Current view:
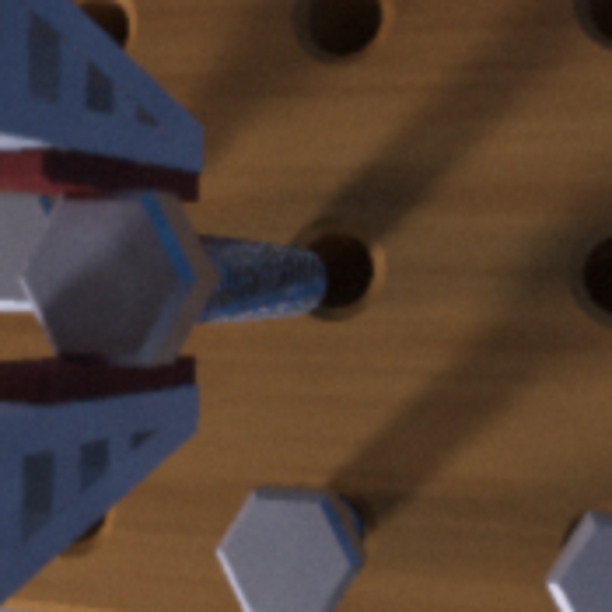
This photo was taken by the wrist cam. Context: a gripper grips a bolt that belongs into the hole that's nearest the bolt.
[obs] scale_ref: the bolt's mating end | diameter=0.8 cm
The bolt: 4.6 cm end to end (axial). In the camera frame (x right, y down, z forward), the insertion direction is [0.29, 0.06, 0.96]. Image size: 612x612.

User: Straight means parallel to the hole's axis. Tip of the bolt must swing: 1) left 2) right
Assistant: 1

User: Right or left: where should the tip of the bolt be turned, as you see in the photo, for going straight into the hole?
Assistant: left
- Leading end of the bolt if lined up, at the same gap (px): [330, 267]
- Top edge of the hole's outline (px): [333, 230]

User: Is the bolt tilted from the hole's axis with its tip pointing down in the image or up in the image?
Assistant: Up

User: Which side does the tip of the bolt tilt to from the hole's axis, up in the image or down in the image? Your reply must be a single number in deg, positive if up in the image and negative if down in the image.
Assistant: 4
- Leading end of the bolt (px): [293, 280]
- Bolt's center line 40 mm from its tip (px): [138, 278]

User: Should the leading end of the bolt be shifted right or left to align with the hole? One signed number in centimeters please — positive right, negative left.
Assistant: 0.42

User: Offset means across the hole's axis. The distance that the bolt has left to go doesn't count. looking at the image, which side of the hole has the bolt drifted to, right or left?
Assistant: left
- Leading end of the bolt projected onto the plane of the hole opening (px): [297, 281]
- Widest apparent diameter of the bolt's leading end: 68 px
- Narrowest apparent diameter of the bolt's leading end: 65 px
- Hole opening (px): [333, 269]
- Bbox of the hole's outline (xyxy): [295, 230, 371, 307]
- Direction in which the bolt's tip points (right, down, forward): [0.35, -0.01, 0.94]

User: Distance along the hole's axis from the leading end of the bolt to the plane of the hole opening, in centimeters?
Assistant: Hard to tell from nearly end-on: roughly 0.00 to 1.30 cm. A look from the side would settle it.

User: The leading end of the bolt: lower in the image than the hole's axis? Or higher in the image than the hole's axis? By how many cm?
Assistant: Lower, 0.13 cm

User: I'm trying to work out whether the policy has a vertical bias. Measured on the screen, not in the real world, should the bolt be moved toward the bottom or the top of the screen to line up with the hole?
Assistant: Top
